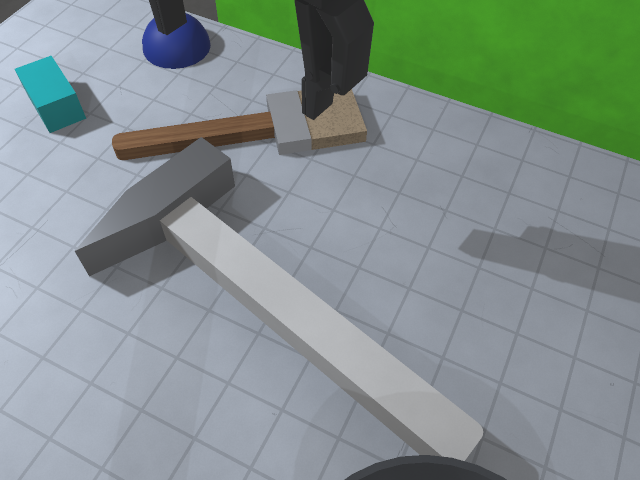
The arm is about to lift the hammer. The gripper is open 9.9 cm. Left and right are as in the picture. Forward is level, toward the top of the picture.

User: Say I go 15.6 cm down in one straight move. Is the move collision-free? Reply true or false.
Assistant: false
